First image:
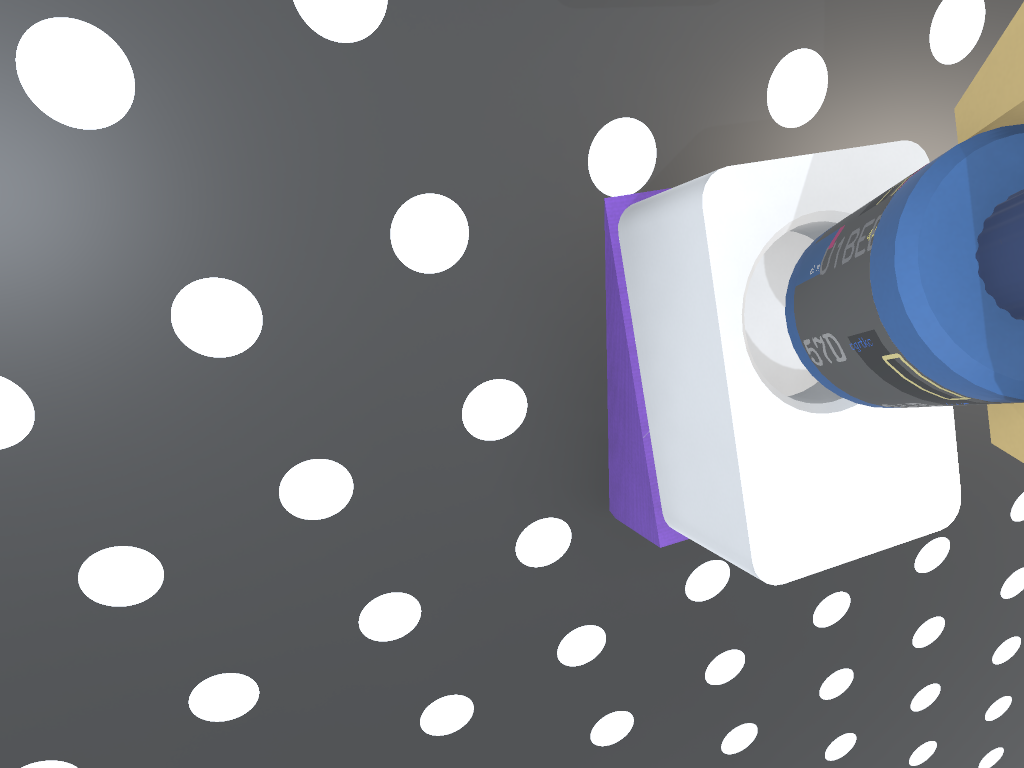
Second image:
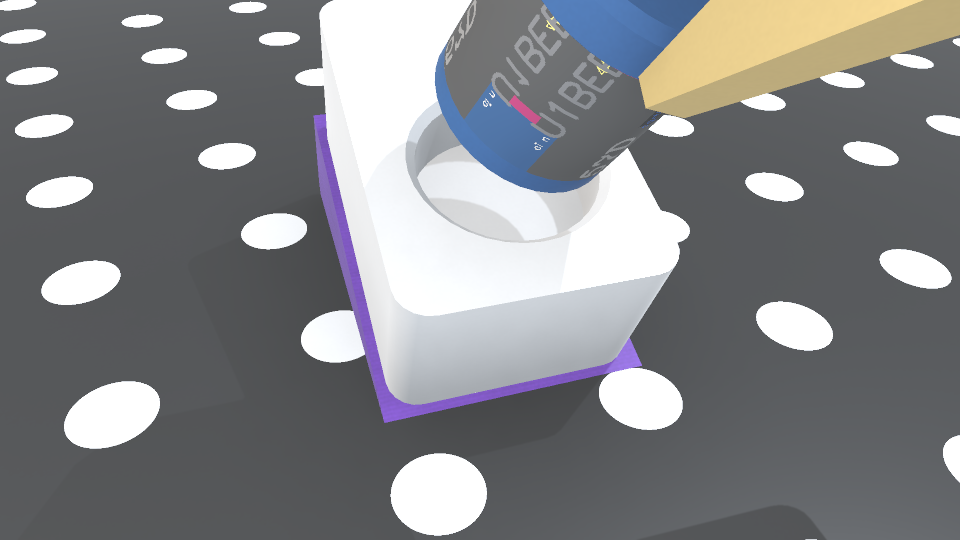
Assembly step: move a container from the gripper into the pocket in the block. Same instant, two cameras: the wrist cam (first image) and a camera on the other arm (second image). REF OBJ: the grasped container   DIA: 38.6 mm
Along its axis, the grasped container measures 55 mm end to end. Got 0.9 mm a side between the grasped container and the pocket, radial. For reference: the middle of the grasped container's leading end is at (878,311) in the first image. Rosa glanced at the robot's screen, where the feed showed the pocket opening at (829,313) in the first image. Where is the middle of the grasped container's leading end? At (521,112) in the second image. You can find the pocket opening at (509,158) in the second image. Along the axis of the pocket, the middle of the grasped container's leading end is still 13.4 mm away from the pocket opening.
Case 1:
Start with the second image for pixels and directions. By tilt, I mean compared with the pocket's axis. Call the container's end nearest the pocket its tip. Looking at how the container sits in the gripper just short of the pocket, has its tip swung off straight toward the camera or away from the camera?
Its tip has swung 3° away from the camera.

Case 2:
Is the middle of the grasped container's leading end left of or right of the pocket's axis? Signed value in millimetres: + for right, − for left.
0.0
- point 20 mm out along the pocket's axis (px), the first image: (907,311)
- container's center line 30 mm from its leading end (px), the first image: (982,278)
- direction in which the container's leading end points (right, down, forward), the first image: [0.03, 0.06, 1.00]
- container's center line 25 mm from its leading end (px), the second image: (592,25)
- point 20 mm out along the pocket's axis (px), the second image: (527,86)
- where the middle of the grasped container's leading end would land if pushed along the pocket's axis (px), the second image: (509,158)
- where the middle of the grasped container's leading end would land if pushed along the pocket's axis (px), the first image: (829,313)
